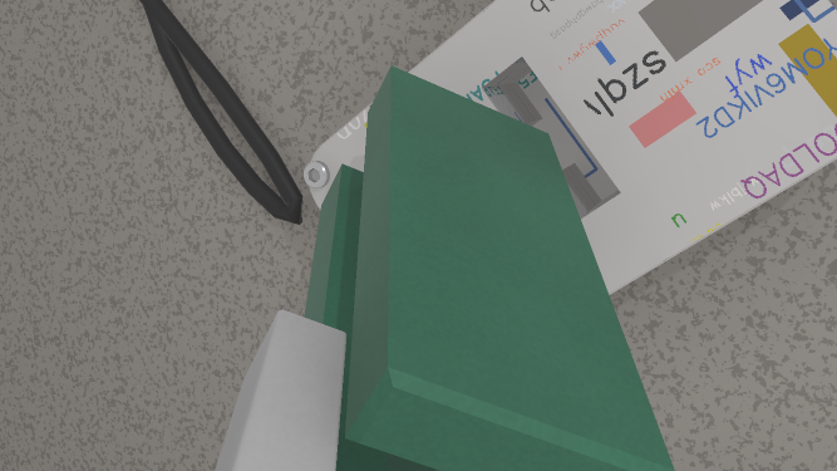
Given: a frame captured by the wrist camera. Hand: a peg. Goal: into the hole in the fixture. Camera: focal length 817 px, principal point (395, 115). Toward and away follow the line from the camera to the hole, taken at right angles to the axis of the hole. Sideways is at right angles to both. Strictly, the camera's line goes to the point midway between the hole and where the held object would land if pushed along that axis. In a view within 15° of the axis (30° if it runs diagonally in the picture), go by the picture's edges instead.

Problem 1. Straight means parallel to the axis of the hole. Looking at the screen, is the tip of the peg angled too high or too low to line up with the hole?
Too high

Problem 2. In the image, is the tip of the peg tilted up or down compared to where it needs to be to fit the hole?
up

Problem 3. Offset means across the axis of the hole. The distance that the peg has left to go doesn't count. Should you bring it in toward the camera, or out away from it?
In toward the camera

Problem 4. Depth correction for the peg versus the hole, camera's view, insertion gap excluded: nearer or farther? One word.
nearer

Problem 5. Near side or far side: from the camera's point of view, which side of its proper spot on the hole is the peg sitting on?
Far side

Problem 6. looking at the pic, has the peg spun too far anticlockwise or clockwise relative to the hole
anticlockwise

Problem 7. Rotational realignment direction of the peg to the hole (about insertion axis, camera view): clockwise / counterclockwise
clockwise

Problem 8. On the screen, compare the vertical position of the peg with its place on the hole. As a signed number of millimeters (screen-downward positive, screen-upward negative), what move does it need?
+6 mm

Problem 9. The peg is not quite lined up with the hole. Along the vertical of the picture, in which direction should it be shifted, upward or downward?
Downward

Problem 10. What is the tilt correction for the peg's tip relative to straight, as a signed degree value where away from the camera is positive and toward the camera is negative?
-15°
